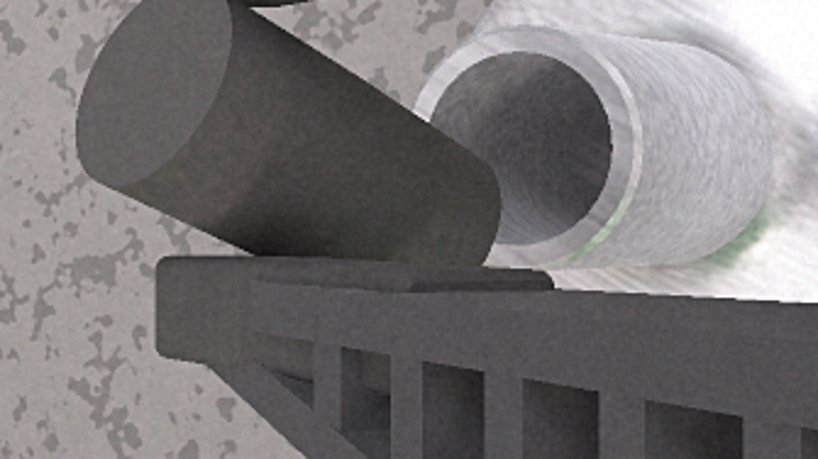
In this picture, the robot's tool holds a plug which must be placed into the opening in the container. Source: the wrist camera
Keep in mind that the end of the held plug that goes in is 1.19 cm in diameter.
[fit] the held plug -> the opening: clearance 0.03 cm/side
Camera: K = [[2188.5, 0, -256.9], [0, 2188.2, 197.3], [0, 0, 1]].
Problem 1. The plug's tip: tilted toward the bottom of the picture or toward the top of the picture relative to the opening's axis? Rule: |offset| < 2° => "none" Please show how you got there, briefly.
Tip at (428, 233)
20 mm back along its center line: (178, 96)
If it were straight, that would be at (250, 237)
The difference has a component of 141.3 px toward the top of the picture
At about 18.43 px/mm, that's 141.3 / 18.43 = 7.7 mm
Its back end leans asin(7.7 / 20) = 23° that way, so its tip points toward the bottom of the picture
So: Down
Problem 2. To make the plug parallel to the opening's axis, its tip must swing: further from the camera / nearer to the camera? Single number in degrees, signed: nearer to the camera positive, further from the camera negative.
-20
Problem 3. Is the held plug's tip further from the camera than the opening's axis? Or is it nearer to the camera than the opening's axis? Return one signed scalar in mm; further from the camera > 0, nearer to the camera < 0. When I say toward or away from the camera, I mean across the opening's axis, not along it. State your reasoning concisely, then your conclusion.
Tip at (428, 233), opening at (515, 148)
Gap along the axis ≈ 12.8 mm
Pushed straight in, it lands at (523, 230)
Its miss has a component of 7.9 px nearer to the camera
Scale that way ≈ 15.16 px/mm
Offset = 7.9 / 15.16 = 0.5 mm
So: -0.5
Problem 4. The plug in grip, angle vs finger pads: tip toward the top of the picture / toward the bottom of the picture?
Down
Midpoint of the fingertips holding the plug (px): (217, 131)
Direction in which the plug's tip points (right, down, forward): [0.83, 0.39, 0.41]
